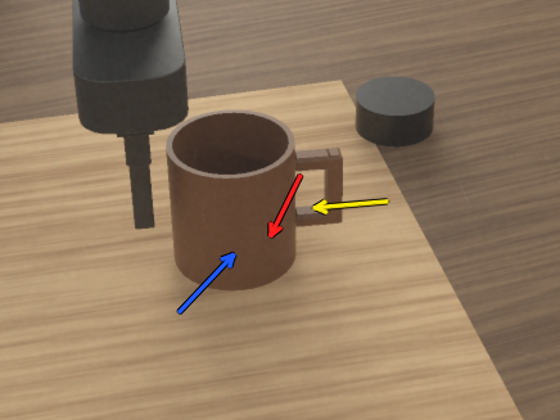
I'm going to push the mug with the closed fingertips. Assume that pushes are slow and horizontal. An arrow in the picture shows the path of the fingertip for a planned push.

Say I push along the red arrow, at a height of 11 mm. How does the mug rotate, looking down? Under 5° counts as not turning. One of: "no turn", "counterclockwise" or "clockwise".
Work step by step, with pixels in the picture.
The push goes from (300, 176) to (271, 235).
In the picture, it goes mostly down.
The center of mass is at (243, 206). Projected to the push's height, it's at (244, 237).
The push's line passes right of the center of mass.
Pushing down, right of the center of mass, turns it clockwise.
Answer: clockwise
